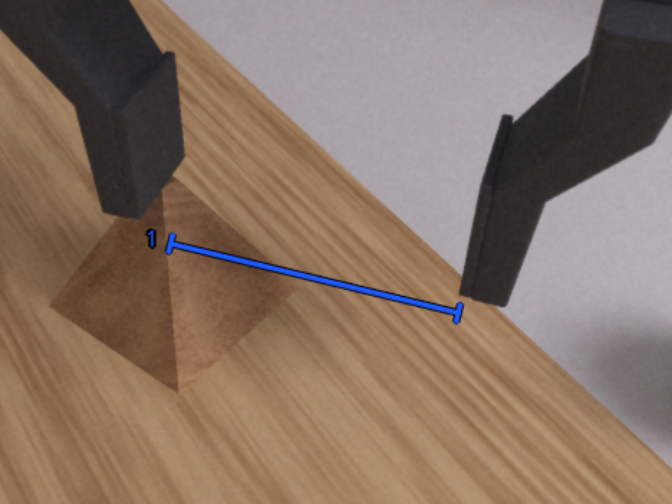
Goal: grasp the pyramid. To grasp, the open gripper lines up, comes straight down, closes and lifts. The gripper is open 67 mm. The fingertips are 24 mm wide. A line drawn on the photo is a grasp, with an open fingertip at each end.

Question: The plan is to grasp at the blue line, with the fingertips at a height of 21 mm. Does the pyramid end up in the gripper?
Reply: No.
